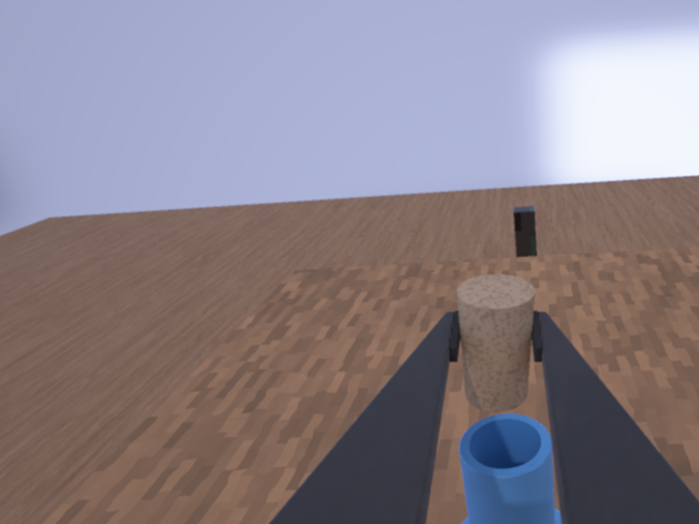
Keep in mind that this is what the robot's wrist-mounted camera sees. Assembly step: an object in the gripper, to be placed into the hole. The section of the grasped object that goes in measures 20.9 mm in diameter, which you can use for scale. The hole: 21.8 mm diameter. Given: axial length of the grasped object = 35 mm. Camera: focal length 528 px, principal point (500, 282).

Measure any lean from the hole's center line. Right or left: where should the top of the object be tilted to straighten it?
left

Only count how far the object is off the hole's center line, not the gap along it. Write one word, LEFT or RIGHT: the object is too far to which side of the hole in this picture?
LEFT

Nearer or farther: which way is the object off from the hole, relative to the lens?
Farther
